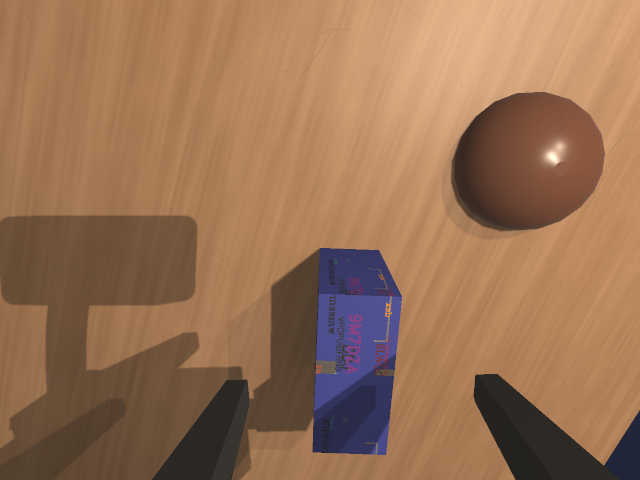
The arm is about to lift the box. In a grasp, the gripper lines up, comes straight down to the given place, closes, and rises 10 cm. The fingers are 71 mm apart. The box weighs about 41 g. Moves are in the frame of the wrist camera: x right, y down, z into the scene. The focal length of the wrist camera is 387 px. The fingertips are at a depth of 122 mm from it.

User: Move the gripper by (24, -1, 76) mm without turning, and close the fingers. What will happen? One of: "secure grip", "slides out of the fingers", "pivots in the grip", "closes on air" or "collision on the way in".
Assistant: collision on the way in

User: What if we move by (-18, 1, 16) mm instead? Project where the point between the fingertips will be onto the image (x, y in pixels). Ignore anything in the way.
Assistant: (305, 374)

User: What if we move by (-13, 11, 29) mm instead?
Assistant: (319, 387)

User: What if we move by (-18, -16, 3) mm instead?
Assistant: (304, 335)

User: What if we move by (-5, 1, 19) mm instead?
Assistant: (343, 370)
